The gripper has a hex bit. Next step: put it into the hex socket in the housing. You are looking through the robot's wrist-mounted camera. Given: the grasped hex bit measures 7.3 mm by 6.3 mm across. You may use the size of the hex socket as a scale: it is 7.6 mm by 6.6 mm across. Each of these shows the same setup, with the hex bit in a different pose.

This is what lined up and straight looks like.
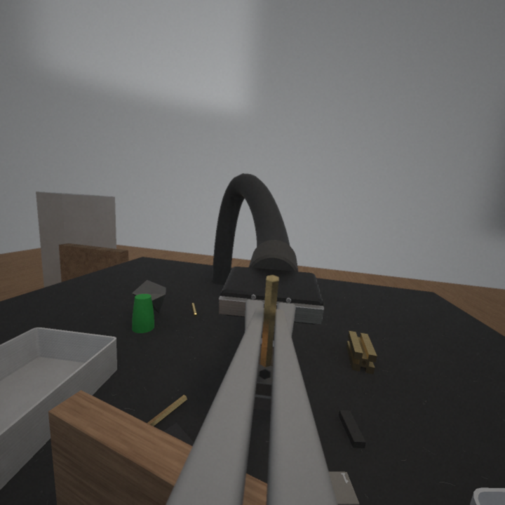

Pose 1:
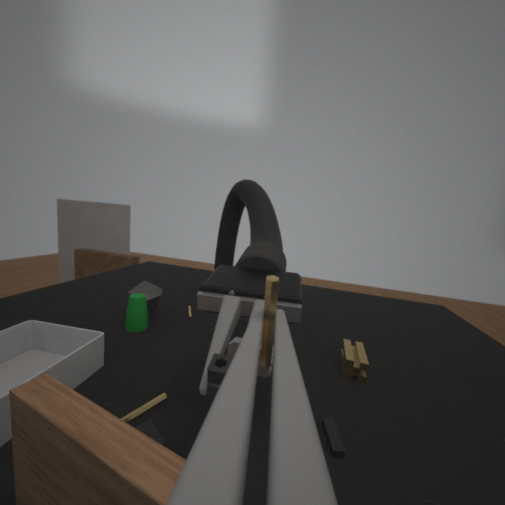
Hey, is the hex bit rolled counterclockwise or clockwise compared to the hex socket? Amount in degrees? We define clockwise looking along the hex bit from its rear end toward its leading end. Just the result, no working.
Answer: Clockwise, 1°

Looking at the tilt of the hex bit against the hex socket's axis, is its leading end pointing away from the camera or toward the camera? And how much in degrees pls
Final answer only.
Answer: Away, 2°

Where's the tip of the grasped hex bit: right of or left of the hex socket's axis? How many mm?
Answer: Right, 27 mm
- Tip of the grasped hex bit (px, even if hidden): (265, 363)
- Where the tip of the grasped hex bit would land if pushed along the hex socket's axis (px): (265, 364)
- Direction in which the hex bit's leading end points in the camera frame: [-0.04, 0.93, 0.36]

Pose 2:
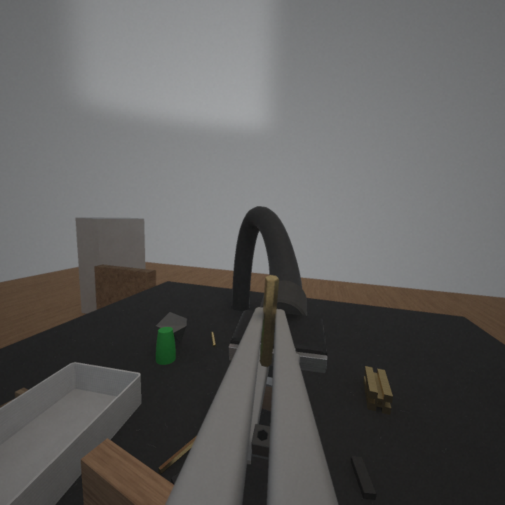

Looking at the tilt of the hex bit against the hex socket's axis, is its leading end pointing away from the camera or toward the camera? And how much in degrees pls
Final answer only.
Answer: Away, 3°

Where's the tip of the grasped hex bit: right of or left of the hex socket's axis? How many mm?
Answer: Right, 2 mm
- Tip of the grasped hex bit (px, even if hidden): (265, 363)
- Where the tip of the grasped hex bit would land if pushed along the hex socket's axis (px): (265, 435)
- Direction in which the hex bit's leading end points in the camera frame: [-0.04, 0.93, 0.36]

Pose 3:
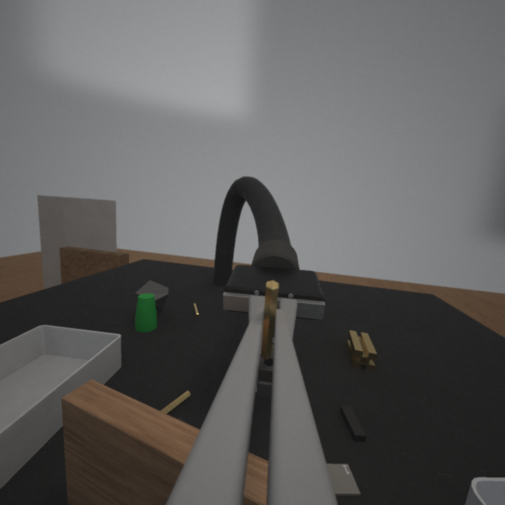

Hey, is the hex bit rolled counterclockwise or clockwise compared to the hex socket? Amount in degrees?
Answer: 0°

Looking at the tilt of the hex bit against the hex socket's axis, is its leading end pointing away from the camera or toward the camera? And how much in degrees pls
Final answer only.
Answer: Away, 12°

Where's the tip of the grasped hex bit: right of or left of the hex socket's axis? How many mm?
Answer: Left, 3 mm
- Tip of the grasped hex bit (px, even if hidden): (265, 355)
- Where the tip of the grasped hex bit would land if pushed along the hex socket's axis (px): (265, 363)
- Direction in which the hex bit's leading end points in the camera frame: [-0.03, 0.84, 0.54]

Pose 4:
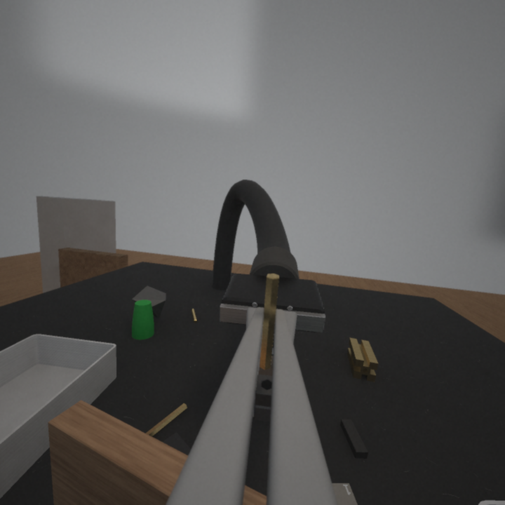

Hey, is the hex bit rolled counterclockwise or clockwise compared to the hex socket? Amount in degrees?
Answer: Clockwise, 3°

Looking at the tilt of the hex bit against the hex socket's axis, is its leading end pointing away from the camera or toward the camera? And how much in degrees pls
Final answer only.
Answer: Toward, 4°

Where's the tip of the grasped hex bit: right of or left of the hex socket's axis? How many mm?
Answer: Left, 2 mm
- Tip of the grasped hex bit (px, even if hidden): (265, 366)
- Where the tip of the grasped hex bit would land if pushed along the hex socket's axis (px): (263, 383)
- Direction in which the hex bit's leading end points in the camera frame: [-0.06, 0.96, 0.29]

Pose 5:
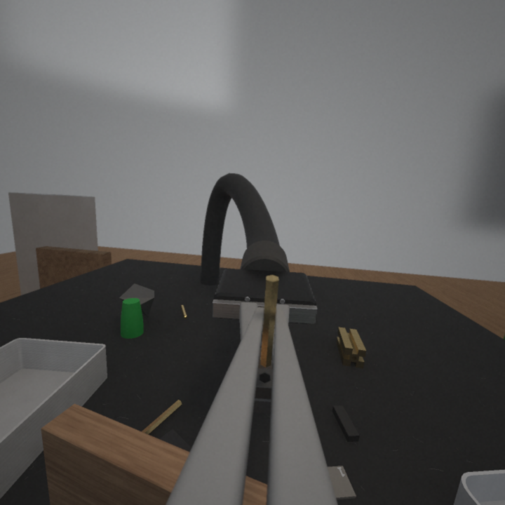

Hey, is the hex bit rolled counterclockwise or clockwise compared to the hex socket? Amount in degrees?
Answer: 0°

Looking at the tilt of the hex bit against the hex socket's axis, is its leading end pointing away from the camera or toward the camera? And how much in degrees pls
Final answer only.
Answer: 0°

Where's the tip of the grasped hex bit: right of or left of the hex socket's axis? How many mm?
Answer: 0 mm
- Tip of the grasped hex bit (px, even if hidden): (265, 363)
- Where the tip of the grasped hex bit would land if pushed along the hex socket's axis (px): (264, 377)
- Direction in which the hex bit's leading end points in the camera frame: [-0.04, 0.93, 0.36]

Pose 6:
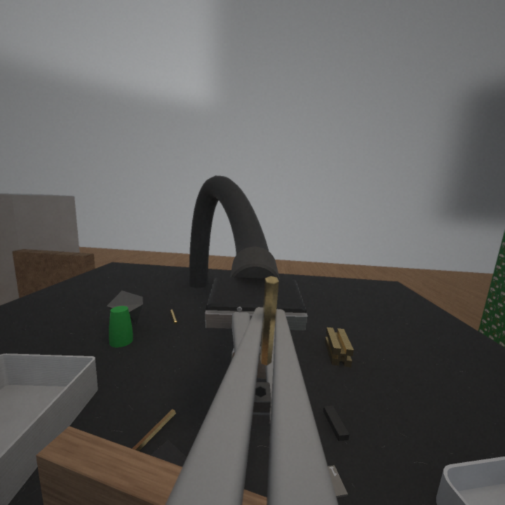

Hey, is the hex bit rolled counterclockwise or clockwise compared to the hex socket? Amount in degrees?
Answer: Counterclockwise, 8°

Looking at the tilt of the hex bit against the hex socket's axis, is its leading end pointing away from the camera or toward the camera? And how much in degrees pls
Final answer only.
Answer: Away, 2°

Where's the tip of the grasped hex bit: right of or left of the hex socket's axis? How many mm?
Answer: Right, 2 mm
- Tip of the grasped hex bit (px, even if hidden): (265, 361)
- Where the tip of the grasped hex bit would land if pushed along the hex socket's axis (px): (263, 389)
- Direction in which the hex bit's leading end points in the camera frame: [-0.03, 0.91, 0.41]

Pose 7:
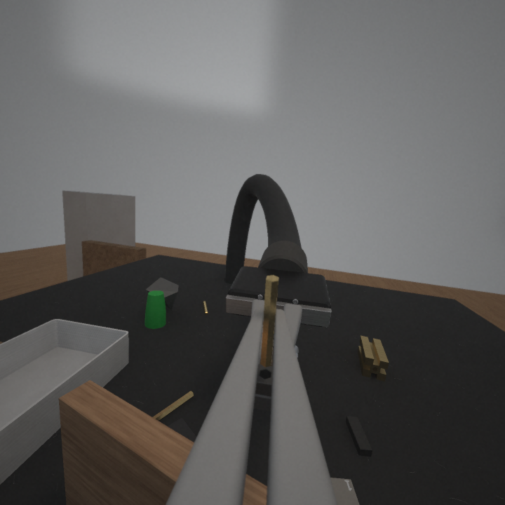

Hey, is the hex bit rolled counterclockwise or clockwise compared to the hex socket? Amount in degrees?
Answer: 0°

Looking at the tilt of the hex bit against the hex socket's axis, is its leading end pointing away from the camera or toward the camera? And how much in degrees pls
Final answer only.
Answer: 0°

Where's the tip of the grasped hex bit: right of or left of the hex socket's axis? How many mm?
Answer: 0 mm
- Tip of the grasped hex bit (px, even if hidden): (266, 363)
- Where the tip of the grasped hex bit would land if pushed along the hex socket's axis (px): (265, 373)
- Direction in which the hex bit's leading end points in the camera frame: [-0.04, 0.93, 0.36]
